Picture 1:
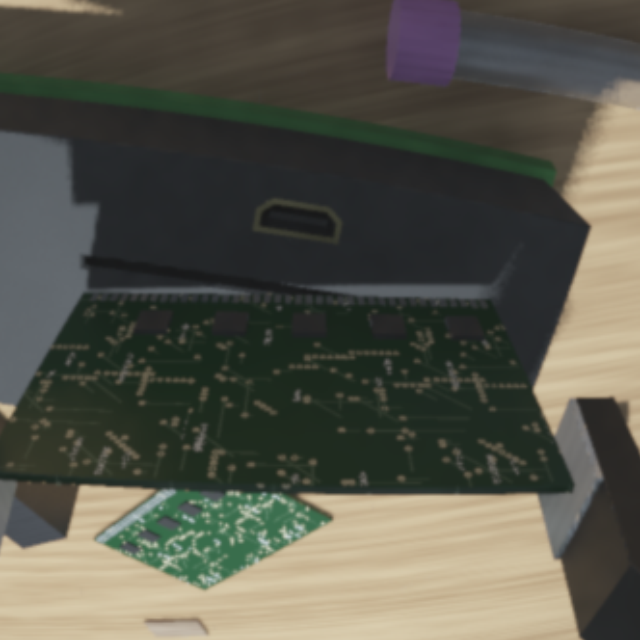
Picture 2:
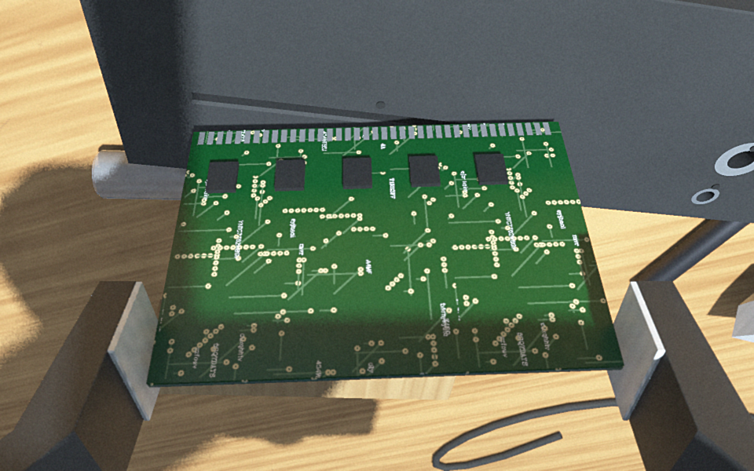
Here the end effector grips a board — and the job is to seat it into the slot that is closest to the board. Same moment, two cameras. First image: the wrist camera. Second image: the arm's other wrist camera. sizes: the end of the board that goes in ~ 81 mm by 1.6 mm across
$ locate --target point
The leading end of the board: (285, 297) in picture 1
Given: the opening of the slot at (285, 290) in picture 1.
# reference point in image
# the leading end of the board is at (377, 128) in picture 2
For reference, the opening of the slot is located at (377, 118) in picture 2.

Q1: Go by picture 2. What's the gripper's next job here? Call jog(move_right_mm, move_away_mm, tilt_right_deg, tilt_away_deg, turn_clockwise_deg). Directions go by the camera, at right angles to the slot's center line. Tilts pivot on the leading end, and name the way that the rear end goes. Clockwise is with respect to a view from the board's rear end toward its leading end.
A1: jog(0.1, 0.1, -2, 0, 9)

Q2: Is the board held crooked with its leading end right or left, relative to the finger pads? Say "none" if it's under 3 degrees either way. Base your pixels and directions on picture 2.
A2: none
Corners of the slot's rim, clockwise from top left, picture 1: (89, 257), (474, 316), (471, 325), (89, 267)
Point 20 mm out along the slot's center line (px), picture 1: (285, 339)
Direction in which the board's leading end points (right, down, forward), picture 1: [0.04, -0.48, 0.88]
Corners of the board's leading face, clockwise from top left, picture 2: (202, 130), (550, 121), (548, 126), (203, 135)
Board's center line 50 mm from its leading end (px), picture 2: (385, 336)
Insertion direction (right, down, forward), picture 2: [-0.01, -0.83, 0.56]
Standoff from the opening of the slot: 3.0 mm
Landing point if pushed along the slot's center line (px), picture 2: (377, 118)
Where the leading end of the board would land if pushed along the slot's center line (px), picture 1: (285, 291)
